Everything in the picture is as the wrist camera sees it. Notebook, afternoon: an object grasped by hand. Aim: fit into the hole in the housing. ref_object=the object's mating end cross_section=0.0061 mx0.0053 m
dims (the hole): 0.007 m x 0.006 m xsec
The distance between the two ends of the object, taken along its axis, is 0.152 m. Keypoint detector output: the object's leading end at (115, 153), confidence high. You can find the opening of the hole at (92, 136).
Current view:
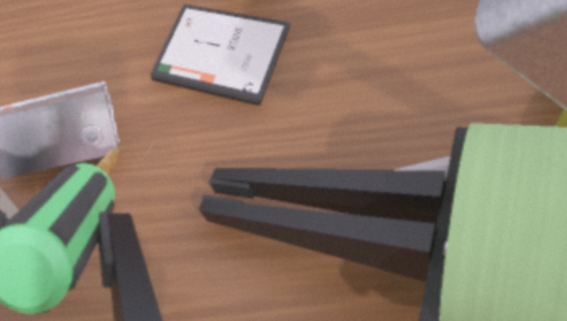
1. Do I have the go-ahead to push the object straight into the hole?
Not yet. Swing the object's rear end 9 degrees right and 7 degrees away from the camera, pivoting on its tip. Twist it 4 degrees counterclockwise, as seen from its rear end. Move the object 12.4 mm left and 4.7 mm towards the camera. Then slide it straight in.

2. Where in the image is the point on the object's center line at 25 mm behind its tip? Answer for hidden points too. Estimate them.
(107, 163)

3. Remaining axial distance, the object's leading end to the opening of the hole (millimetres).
Hard to tell from this far: about 0 to 17 mm. A closer look would settle it.

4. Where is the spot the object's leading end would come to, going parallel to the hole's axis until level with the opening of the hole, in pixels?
(114, 145)
